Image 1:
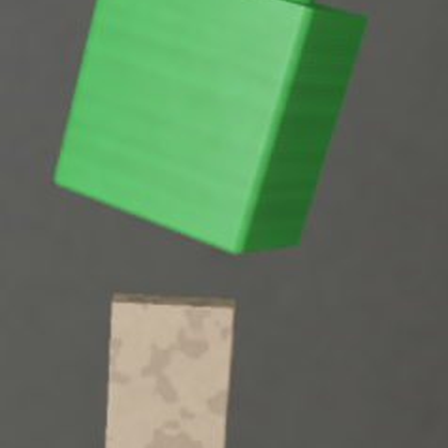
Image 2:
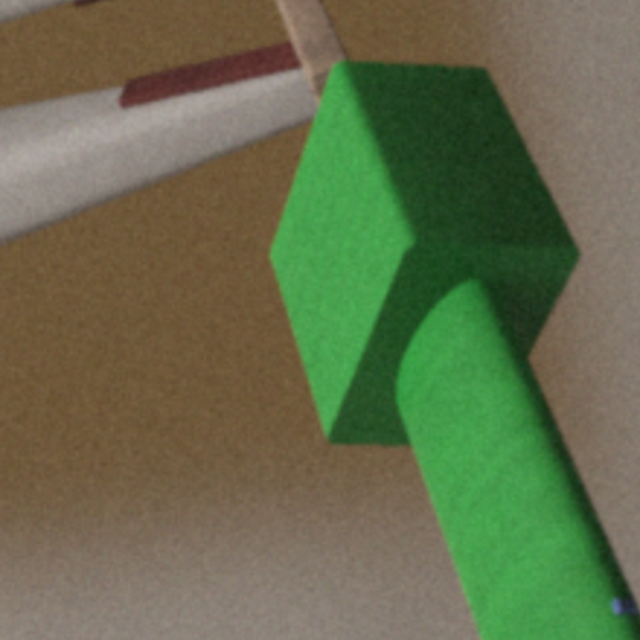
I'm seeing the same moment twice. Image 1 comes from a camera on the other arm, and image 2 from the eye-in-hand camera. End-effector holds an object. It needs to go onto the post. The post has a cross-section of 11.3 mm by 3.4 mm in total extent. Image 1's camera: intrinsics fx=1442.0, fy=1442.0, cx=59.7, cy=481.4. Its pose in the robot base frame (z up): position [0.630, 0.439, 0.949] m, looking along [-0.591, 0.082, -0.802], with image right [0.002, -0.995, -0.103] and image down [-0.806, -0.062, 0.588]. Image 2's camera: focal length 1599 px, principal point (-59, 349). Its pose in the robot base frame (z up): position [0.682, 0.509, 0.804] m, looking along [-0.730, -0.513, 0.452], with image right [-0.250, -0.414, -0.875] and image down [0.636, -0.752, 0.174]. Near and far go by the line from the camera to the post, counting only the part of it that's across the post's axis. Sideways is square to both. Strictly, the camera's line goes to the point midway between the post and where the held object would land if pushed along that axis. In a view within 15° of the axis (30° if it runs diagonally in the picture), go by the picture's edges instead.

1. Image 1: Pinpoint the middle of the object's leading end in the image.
(175, 214)

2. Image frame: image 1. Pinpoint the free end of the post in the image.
(173, 301)

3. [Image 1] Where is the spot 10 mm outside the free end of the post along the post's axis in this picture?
(180, 192)

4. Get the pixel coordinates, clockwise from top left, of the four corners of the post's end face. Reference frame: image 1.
(113, 293), (234, 299), (235, 308), (111, 302)

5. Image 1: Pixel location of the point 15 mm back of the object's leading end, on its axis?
(221, 48)

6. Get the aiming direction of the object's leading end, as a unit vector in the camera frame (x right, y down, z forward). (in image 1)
[-0.24, 0.89, 0.38]

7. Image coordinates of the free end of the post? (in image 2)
(350, 125)

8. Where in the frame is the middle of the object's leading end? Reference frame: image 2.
(373, 166)

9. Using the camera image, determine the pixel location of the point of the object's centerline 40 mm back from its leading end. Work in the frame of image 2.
(536, 578)

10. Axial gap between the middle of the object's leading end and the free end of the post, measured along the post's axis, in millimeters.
7.9 mm

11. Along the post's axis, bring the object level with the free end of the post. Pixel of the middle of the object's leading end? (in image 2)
(353, 121)

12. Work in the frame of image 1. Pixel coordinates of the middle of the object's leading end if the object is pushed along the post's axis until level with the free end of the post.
(170, 299)

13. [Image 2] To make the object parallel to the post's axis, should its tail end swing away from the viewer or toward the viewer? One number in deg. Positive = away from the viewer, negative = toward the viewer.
-12.0

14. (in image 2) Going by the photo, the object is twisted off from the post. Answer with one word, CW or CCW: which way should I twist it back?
CCW

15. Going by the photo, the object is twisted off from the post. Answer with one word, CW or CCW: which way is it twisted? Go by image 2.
CW
